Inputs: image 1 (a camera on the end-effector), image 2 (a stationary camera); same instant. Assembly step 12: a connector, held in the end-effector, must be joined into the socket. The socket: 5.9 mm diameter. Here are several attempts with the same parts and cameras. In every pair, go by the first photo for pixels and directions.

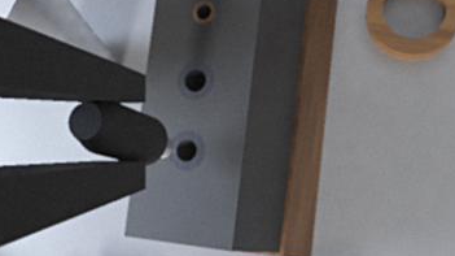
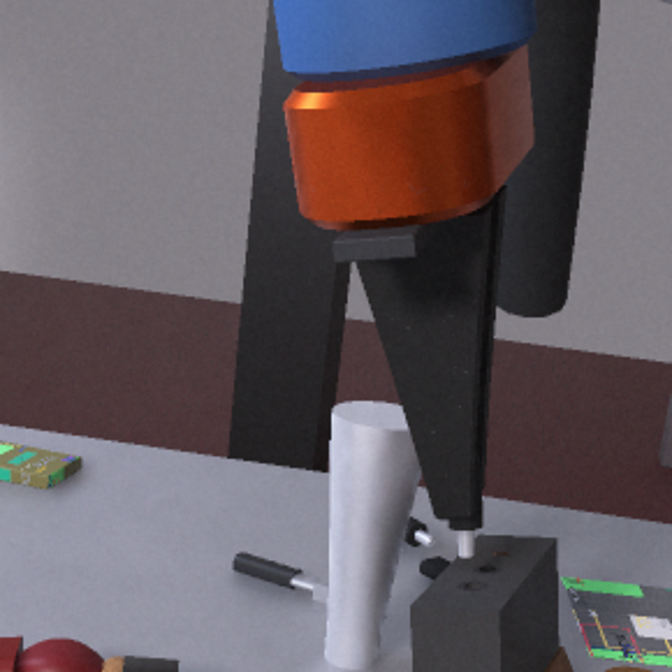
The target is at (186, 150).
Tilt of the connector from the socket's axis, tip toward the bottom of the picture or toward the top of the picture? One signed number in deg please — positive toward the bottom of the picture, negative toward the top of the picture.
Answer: 0

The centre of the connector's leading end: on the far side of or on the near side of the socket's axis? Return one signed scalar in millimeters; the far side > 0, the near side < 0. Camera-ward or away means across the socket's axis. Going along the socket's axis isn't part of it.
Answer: 1

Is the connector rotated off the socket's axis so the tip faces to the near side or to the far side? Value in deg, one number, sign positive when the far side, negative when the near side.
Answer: 0

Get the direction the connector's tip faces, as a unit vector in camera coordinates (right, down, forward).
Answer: [0.39, 0.16, 0.91]

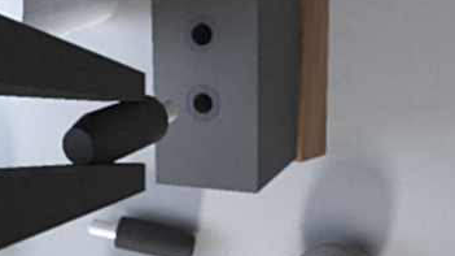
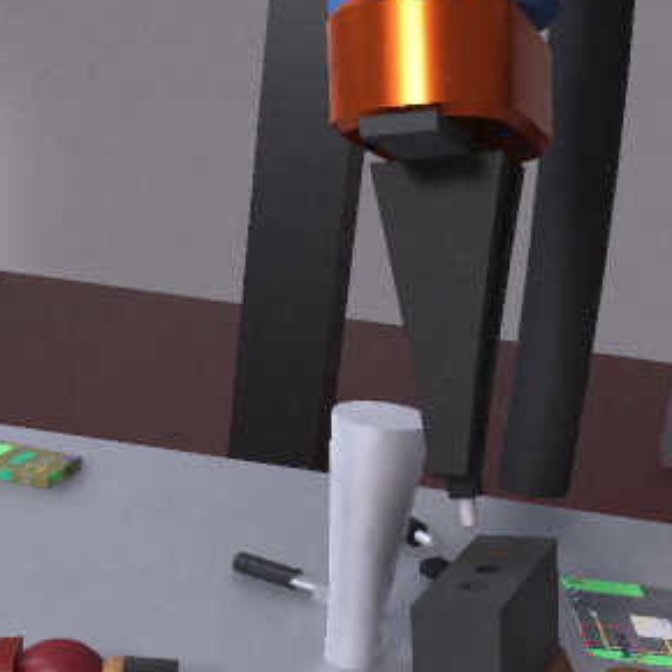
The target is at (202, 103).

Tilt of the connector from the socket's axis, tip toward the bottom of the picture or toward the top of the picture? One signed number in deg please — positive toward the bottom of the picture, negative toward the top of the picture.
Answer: 0

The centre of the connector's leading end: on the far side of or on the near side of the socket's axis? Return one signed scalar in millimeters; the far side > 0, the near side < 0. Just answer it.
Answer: 0

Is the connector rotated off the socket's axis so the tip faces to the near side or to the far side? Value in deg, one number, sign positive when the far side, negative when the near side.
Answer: -5

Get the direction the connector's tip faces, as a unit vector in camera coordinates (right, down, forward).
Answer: [0.46, -0.22, 0.86]

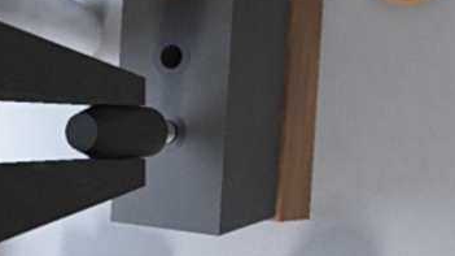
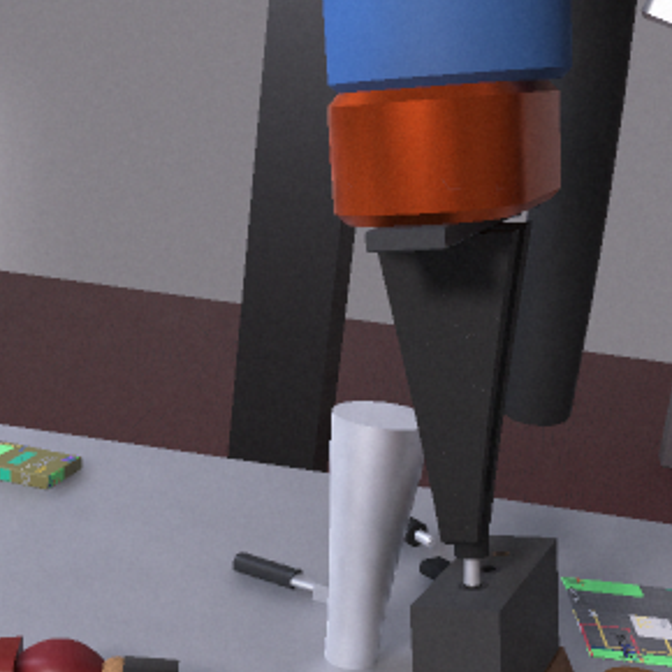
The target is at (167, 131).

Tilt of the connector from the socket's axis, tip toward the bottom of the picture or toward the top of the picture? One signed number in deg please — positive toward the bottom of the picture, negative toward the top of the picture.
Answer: 0

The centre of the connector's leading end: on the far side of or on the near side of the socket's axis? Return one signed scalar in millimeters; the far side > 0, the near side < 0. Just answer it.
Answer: 0

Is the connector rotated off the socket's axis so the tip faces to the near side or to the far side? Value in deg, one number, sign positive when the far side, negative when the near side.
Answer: 0

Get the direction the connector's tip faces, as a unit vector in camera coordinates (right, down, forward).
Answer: [0.42, 0.00, 0.91]

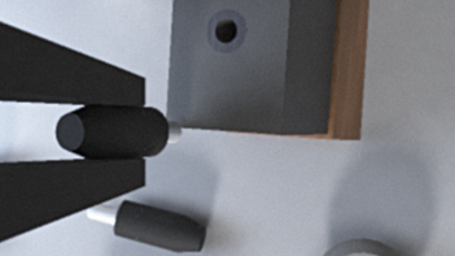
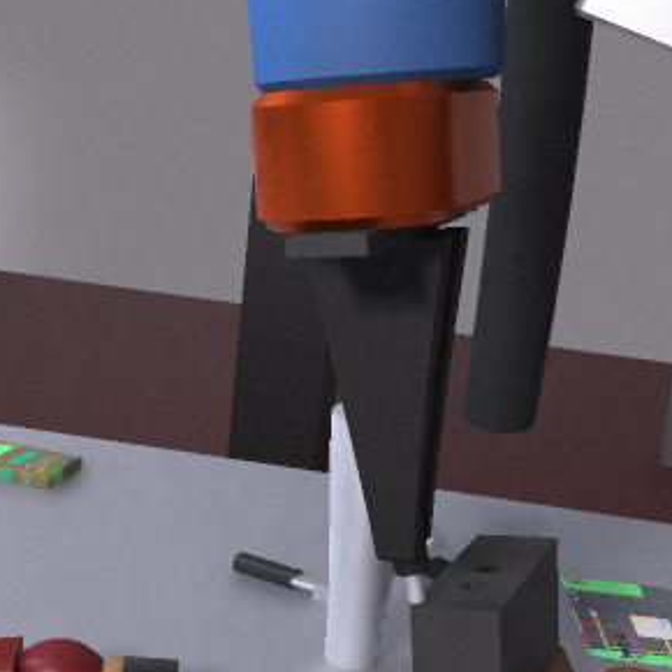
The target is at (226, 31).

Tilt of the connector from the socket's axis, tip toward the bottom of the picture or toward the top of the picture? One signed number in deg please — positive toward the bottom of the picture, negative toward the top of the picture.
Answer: -1

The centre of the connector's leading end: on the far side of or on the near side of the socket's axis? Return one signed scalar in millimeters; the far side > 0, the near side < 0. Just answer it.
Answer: 9

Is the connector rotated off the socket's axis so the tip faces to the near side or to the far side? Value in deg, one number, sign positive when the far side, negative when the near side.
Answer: -7

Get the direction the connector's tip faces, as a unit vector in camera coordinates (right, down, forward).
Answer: [0.54, 0.00, 0.84]

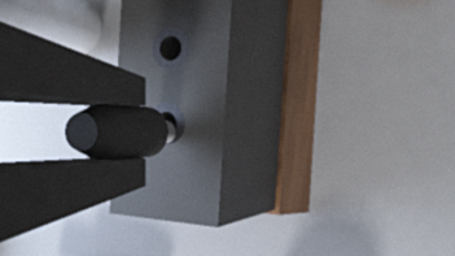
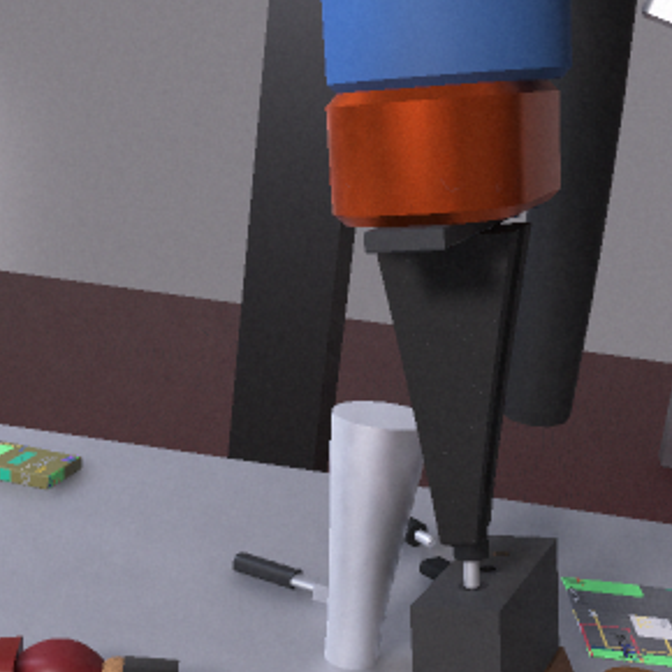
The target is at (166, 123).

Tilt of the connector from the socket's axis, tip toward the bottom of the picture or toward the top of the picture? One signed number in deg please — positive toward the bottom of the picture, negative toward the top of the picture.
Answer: 0

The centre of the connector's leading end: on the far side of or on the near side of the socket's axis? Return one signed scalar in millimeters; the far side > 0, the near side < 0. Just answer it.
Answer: 0

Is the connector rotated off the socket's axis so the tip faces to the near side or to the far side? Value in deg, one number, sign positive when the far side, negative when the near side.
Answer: 0

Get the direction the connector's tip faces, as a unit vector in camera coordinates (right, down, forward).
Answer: [0.42, 0.00, 0.91]

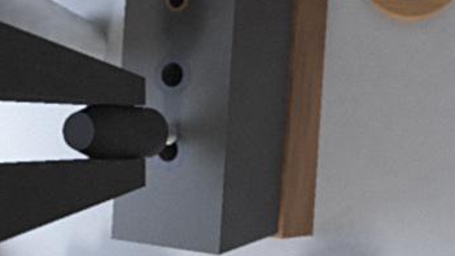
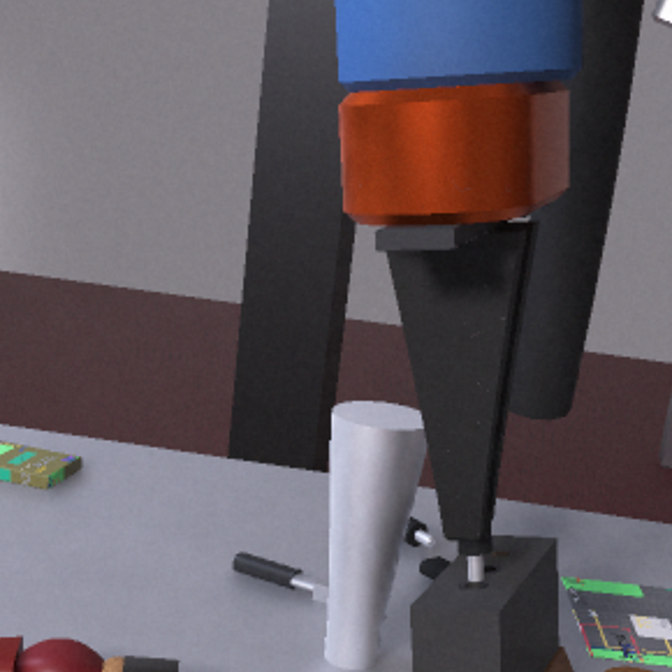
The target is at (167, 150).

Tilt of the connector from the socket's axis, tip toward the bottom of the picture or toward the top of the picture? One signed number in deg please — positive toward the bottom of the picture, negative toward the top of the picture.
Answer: 0

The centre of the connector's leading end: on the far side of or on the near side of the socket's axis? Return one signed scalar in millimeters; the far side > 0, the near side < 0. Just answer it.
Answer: 0

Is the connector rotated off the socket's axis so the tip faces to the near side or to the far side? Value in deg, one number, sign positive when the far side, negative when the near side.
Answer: -1

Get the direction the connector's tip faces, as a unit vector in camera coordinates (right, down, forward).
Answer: [0.45, 0.01, 0.89]
